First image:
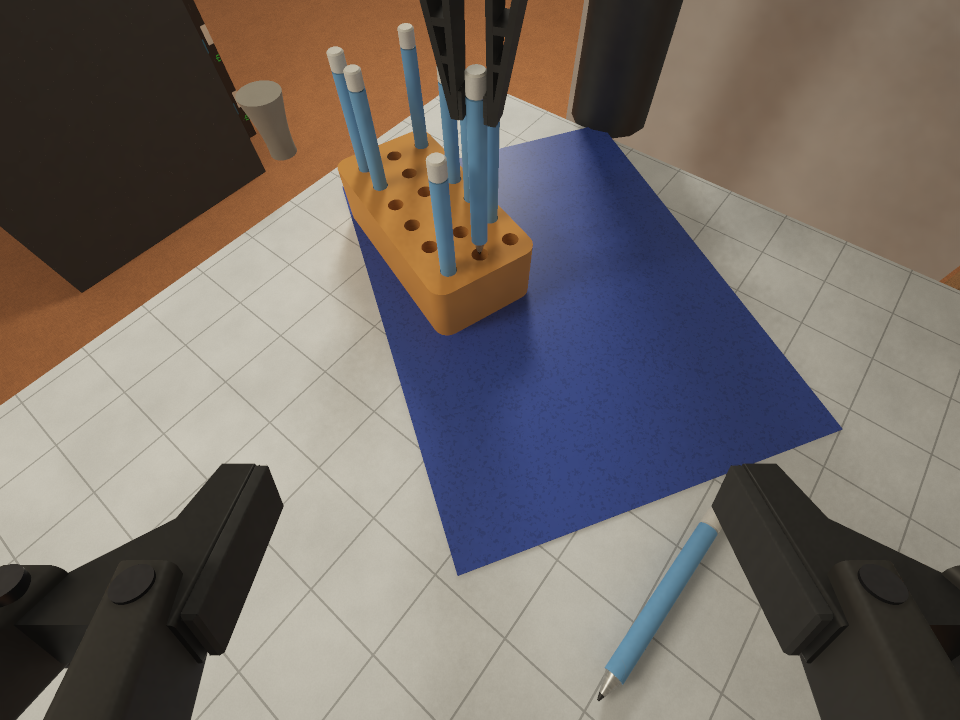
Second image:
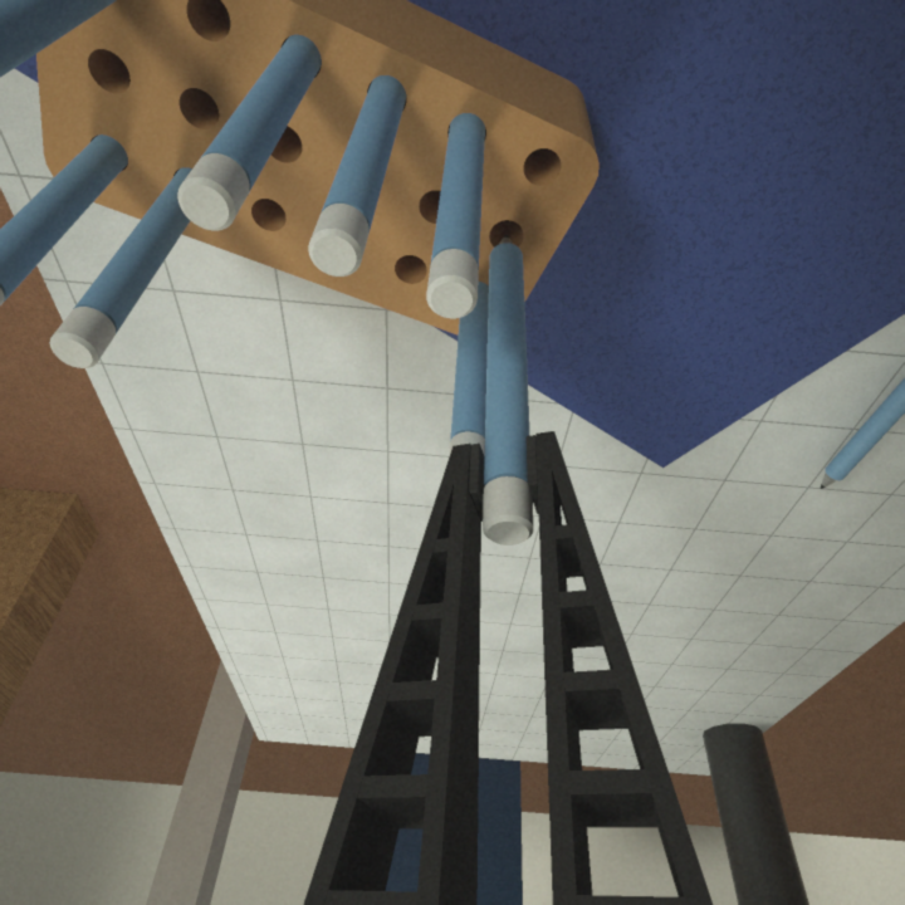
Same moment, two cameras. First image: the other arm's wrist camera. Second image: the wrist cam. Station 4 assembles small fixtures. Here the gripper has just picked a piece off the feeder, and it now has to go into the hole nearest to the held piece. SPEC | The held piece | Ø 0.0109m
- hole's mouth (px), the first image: [479, 254]
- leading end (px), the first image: [479, 254]
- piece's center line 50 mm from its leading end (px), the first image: [478, 196]
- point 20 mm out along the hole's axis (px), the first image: [479, 233]
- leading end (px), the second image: [506, 236]
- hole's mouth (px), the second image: [506, 236]
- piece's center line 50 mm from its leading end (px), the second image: [506, 324]
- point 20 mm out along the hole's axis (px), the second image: [506, 268]
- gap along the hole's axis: 0 mm
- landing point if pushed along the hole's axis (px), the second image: [506, 236]
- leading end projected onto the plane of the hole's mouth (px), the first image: [479, 254]
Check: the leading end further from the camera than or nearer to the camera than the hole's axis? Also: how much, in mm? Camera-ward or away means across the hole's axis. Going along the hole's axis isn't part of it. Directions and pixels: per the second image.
0 mm
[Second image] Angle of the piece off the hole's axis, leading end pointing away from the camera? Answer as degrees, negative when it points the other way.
0
